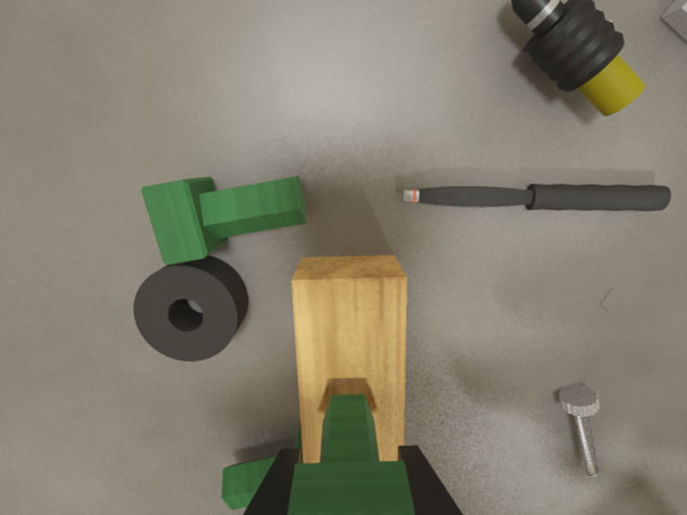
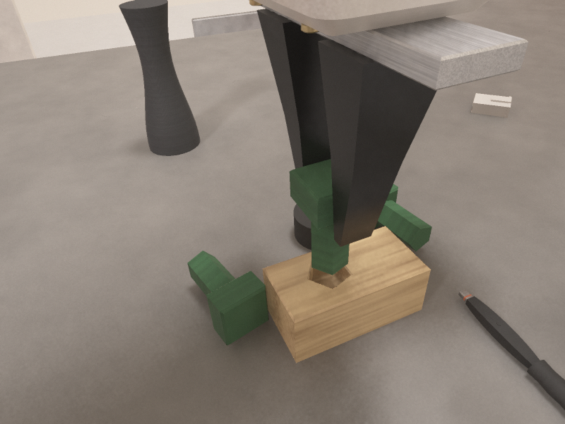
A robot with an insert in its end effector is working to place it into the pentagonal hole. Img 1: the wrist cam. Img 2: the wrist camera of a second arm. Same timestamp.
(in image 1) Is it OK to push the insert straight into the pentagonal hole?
Yes. It's lined up and straight, so push it straight in.
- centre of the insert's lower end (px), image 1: (348, 413)
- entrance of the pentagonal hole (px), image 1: (347, 401)
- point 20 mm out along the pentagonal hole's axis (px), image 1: (349, 452)
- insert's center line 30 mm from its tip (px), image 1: (350, 510)
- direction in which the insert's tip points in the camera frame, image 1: [-0.01, -0.25, 0.97]
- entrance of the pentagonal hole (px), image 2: (328, 271)
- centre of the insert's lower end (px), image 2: (328, 261)
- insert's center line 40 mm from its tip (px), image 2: (330, 177)
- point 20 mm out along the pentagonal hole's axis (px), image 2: (329, 234)
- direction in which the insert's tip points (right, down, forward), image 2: [0.05, 0.80, 0.60]
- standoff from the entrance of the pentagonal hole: 5.6 mm
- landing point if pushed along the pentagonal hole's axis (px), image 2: (328, 271)
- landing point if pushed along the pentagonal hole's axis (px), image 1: (347, 401)

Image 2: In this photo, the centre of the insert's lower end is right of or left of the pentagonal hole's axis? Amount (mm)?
0.0 mm
